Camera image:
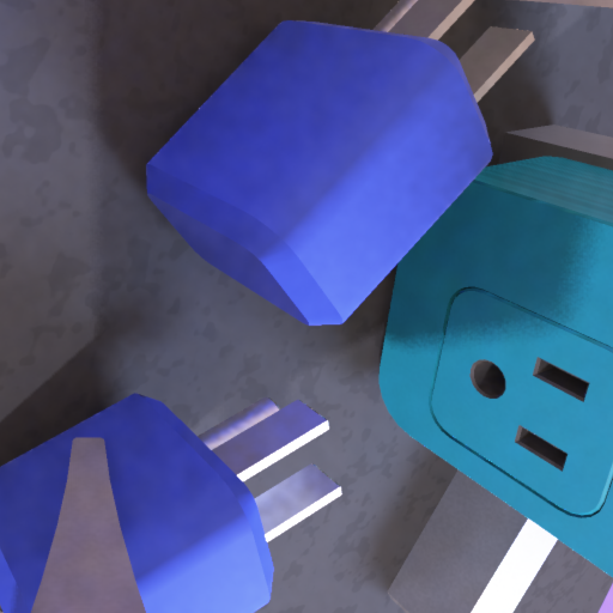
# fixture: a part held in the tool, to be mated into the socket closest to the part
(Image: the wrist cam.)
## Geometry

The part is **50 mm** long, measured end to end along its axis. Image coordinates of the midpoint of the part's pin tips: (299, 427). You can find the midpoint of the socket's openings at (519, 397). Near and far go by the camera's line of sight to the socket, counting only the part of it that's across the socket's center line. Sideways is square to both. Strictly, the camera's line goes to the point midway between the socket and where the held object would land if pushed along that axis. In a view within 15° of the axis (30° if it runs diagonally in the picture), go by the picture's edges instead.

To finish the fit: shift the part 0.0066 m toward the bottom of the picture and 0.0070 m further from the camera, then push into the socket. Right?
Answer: No. That move goes the wrong way. Tilt the part's back end 10.6° toward the top of the picture and 13.1° nearer to the camera, pivoting on its tip. Turn it 3.6° clockwise, as seen from its back end. Move the part 0.0066 m toward the bottom of the picture and 0.0070 m nearer to the camera. Then slide it straight in.

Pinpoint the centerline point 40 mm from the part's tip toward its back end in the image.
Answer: (67, 567)

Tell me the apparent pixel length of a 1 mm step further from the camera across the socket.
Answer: 5.2

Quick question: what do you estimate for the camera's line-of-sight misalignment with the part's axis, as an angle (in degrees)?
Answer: 67.9°

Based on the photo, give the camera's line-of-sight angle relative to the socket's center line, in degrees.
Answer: 40.8°

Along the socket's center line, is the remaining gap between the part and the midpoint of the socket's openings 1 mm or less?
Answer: no

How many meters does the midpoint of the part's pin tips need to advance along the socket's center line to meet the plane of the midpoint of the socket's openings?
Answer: 0.0367 m

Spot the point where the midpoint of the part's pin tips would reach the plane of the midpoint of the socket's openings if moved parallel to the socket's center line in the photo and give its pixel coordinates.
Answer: (467, 370)
